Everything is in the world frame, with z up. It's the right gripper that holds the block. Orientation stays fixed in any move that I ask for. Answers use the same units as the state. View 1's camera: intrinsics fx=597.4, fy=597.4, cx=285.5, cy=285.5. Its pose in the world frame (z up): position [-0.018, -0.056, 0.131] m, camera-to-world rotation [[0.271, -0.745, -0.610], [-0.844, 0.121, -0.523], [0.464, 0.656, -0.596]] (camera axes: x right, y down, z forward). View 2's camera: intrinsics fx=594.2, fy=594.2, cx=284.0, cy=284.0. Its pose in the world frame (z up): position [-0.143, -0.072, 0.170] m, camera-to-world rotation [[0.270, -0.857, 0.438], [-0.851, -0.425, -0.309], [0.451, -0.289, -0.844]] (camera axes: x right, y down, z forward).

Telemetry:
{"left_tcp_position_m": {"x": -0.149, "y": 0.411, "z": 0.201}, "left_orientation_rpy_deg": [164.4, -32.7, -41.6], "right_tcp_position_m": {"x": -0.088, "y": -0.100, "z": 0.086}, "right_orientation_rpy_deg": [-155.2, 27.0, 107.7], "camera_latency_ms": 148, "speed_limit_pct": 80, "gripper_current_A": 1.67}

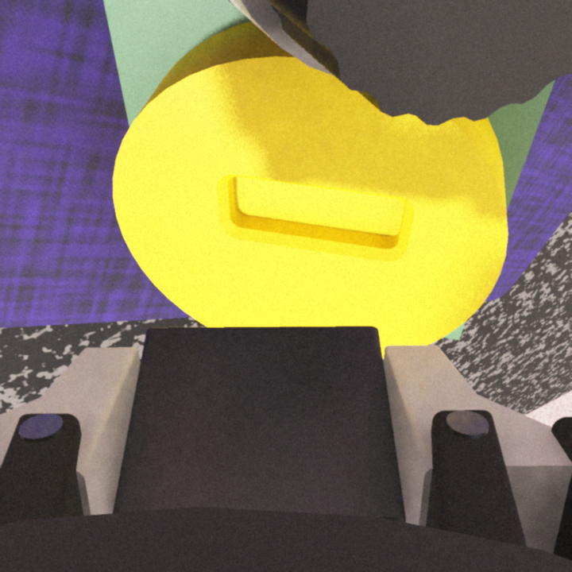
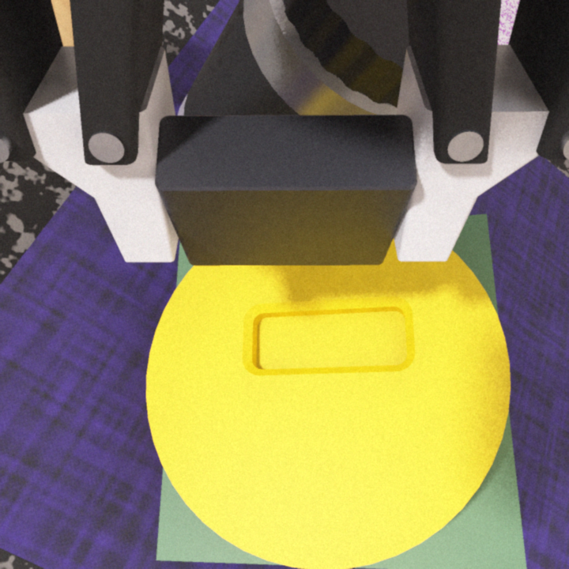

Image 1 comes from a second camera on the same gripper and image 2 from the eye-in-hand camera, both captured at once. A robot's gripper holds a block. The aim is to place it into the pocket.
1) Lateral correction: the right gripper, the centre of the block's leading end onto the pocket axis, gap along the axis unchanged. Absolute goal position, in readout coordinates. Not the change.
{"x": -0.096, "y": -0.103, "z": 0.087}

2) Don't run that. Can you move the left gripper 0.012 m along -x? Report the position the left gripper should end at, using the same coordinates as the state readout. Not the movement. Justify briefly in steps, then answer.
Now at {"x": -0.149, "y": 0.411, "z": 0.201}
Move by {"x": -0.012, "y": 0.000, "z": 0.000}
x: -0.149 - 0.012 = -0.161
y: 0.411 + 0.000 = 0.411
z: 0.201 + 0.000 = 0.201
Final answer: {"x": -0.161, "y": 0.411, "z": 0.201}
